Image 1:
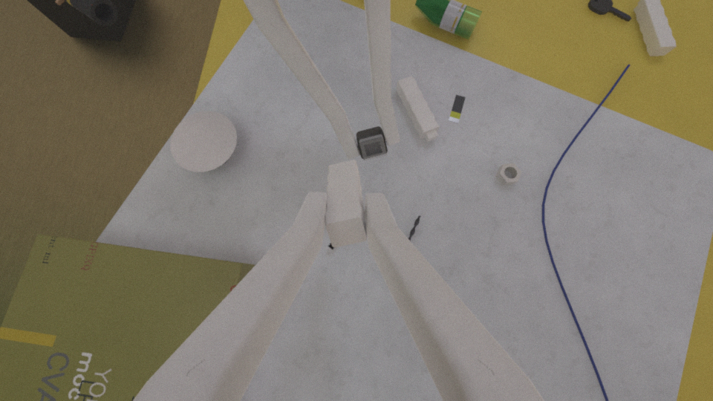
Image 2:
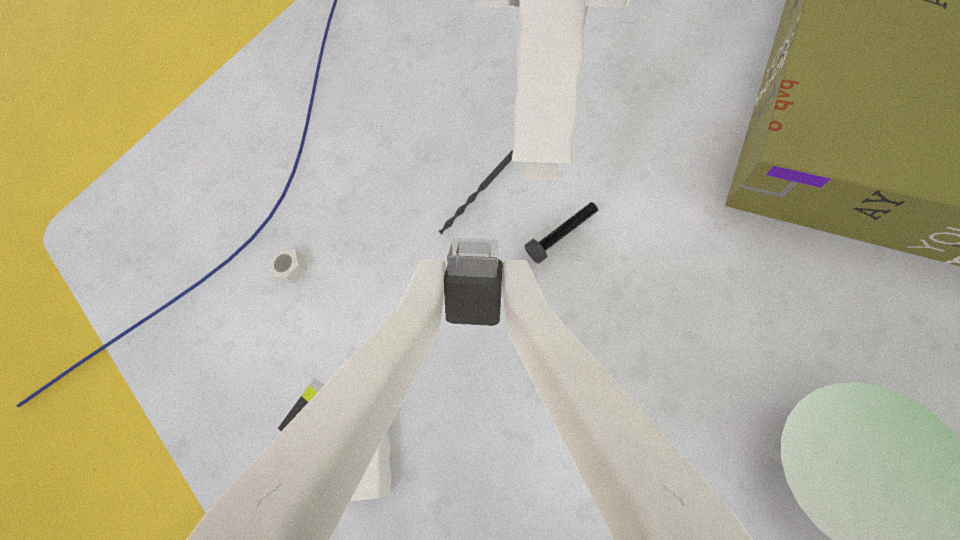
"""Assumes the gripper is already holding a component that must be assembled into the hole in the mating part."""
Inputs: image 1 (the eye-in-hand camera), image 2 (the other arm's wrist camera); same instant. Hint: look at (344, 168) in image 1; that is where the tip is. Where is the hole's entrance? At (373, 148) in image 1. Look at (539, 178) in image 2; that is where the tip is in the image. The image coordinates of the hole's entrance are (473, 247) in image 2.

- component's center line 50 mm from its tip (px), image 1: (346, 218)
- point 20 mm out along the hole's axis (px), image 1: (375, 158)
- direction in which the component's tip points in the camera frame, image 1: [-0.05, -0.51, 0.86]
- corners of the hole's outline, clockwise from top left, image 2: (458, 241), (490, 242), (489, 254), (455, 252)
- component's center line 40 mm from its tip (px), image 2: (552, 11)
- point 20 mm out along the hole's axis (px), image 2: (473, 186)
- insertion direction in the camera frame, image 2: [0.00, 0.84, 0.54]
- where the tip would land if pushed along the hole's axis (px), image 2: (533, 249)
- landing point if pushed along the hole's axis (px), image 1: (344, 157)
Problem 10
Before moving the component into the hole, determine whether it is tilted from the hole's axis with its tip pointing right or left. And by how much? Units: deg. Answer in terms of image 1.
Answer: left, 1 degree
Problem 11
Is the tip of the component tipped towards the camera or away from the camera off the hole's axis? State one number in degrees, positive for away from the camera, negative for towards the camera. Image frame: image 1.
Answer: -6
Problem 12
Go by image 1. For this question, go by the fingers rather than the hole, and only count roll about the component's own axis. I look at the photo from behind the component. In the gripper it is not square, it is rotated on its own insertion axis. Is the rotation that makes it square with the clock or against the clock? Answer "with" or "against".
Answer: with
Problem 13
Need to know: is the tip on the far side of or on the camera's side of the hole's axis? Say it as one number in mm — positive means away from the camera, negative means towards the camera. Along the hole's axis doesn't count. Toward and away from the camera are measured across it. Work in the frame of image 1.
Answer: 3
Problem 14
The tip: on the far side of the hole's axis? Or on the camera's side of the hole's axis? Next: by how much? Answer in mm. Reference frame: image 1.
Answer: far side, 3 mm
